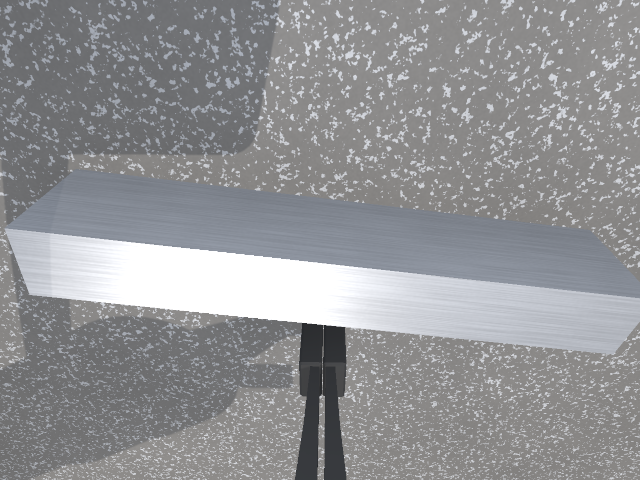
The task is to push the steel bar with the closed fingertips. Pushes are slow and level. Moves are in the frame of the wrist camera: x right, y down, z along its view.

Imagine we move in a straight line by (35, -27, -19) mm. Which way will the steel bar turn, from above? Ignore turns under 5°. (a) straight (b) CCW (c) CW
b

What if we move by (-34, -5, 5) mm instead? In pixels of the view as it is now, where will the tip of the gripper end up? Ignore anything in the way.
(211, 318)
